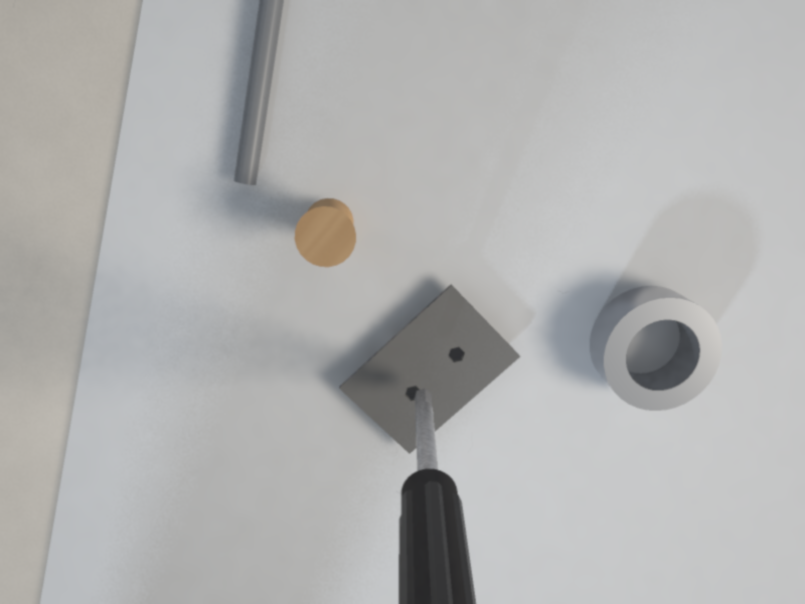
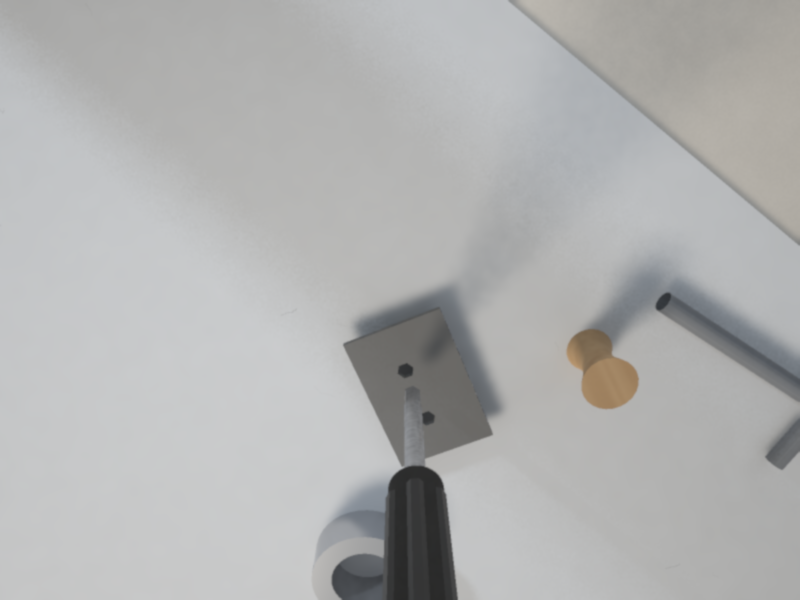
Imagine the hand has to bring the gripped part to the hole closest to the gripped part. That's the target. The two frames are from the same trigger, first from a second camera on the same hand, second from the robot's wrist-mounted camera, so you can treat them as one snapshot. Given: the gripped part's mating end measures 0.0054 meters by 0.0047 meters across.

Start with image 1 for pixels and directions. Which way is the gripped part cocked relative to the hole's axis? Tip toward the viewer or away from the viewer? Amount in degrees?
1° toward

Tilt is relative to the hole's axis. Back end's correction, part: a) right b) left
a

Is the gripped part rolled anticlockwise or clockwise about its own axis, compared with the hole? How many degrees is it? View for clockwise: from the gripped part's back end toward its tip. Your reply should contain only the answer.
4° anticlockwise

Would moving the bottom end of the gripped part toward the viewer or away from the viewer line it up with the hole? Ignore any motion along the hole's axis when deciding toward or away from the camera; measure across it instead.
Away

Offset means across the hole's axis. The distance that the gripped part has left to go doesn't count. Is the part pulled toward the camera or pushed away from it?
pulled
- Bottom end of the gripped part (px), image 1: (422, 395)
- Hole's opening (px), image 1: (413, 393)
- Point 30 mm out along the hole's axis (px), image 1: (420, 434)
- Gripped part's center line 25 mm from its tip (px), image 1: (425, 432)
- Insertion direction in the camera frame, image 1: [-0.05, -0.28, 0.96]
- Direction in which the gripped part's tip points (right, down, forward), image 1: [0.00, -0.30, 0.95]
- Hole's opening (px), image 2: (405, 370)
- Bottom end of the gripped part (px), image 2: (412, 392)
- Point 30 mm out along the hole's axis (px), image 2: (406, 416)
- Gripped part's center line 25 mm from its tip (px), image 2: (413, 429)
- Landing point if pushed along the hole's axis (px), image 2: (411, 379)
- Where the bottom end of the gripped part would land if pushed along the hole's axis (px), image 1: (420, 384)

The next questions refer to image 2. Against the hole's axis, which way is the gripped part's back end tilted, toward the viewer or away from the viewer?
Toward

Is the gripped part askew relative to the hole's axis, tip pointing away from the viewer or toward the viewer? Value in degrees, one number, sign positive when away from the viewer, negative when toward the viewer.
3
